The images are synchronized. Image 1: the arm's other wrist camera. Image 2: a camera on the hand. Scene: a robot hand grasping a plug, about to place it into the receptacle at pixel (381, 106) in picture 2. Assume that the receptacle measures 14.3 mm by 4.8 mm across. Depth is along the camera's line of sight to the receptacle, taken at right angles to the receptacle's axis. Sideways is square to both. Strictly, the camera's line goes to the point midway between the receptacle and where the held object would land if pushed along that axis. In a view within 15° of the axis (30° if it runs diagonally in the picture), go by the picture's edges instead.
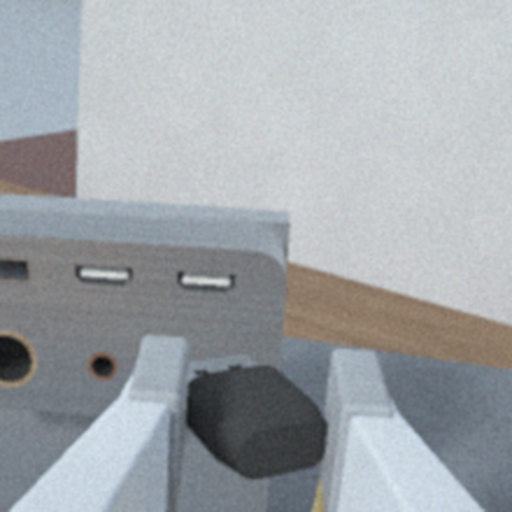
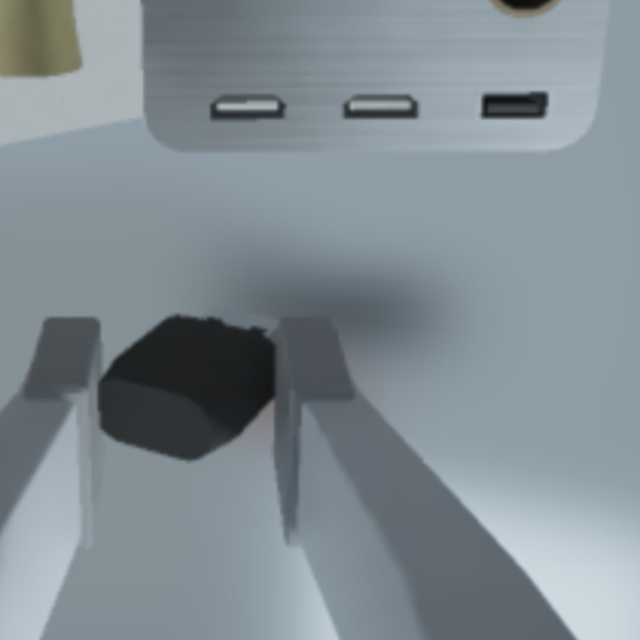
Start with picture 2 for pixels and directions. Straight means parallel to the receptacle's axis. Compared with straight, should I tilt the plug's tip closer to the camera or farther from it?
Closer to the camera.
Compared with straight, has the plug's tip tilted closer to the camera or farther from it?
Farther from the camera.
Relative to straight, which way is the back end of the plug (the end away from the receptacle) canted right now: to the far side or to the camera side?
Camera side
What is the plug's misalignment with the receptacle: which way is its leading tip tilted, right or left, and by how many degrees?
Right, 25 degrees
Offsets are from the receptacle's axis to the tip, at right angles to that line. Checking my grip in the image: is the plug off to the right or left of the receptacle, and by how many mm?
Left, 30.3 mm
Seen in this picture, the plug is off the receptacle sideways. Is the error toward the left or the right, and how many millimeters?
Toward the left, 30.3 mm
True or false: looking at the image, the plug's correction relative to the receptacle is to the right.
True
